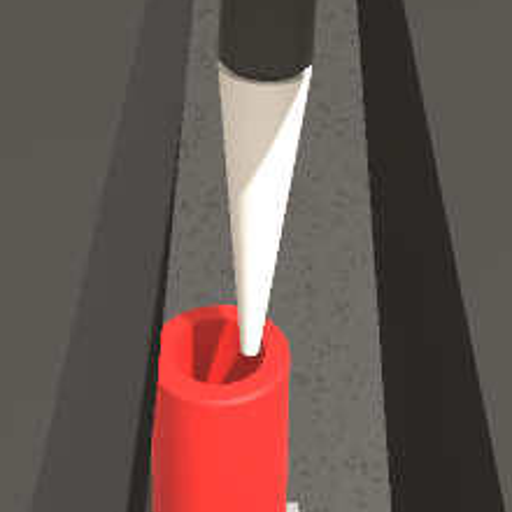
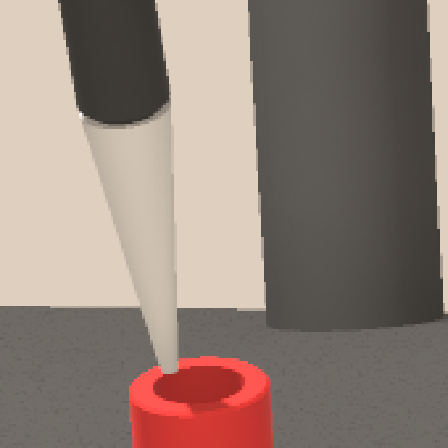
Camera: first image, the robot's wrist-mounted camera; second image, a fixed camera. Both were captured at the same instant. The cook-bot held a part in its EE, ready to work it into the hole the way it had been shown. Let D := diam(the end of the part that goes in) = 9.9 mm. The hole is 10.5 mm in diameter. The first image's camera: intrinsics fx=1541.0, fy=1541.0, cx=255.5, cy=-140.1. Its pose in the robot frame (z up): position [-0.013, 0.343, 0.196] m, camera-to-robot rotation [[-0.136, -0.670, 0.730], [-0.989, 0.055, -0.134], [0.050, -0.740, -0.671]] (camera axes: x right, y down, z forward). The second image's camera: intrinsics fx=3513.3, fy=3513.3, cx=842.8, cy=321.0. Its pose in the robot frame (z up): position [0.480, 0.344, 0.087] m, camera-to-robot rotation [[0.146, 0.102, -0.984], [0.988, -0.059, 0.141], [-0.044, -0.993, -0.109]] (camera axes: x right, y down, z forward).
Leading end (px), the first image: [249, 350]
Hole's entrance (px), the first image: [218, 350]
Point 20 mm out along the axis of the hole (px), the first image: [218, 206]
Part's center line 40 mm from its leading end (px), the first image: [267, 14]
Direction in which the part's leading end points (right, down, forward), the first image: [-0.05, 0.96, 0.27]
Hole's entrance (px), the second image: [199, 384]
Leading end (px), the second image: [169, 369]
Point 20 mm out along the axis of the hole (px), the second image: [186, 221]
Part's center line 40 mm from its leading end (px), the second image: [117, 60]
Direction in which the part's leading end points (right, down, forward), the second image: [0.04, 0.84, 0.54]
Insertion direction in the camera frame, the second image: [0.00, 0.92, 0.40]
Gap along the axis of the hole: 0.0013 m
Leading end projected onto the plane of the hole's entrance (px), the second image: [170, 379]
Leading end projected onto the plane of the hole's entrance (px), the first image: [249, 359]

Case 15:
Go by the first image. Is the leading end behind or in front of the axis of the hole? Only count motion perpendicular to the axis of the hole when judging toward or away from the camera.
In front

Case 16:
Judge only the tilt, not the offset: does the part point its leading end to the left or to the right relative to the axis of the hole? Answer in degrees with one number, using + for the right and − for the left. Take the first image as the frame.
-2

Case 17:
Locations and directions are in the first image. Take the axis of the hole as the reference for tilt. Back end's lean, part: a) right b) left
a

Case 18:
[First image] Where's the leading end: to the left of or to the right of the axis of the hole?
Right

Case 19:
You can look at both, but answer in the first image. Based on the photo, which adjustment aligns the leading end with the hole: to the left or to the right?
Left

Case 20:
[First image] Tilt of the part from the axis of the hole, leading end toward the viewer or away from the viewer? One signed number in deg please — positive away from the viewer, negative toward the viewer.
-9

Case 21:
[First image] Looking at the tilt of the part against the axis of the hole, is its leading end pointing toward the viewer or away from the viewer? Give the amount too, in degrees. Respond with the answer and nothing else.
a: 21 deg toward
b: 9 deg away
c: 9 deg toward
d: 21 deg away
c
